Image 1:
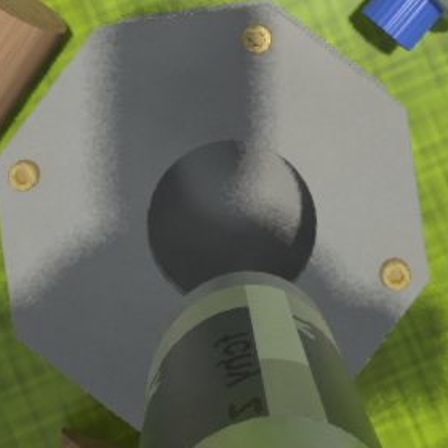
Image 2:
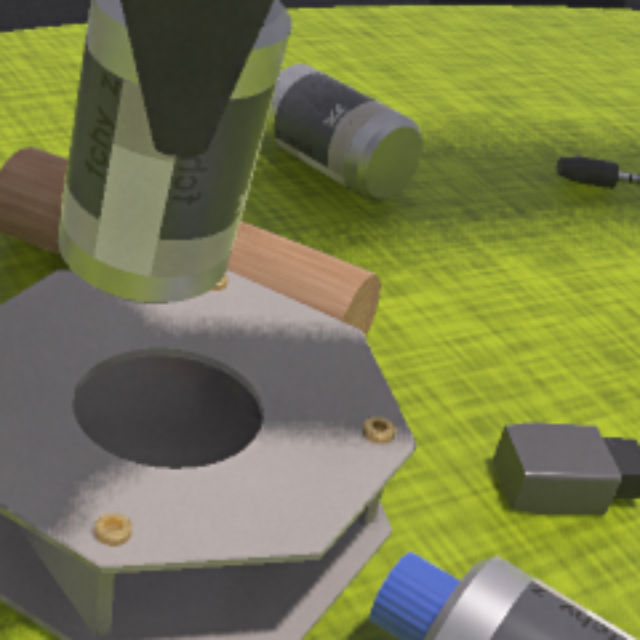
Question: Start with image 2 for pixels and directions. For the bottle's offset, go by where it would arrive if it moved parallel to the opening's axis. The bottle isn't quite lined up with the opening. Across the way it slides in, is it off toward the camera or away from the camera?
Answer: toward

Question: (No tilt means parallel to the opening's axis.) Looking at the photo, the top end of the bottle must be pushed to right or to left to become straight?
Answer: left

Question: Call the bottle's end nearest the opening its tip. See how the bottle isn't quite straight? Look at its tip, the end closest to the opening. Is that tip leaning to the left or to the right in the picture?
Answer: Left

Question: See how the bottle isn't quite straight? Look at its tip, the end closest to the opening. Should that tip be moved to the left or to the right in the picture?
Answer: Right

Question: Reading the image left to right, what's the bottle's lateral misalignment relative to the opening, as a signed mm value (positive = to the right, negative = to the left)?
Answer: -7 mm

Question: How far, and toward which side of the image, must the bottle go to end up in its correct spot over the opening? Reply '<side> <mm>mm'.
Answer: right 7mm

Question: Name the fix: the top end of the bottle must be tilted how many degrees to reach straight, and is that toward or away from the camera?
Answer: 7 degrees away from the camera

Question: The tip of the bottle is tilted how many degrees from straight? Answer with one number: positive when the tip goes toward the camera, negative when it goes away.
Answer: -7°

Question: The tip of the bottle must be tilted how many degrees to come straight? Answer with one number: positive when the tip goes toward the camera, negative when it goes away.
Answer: +7°
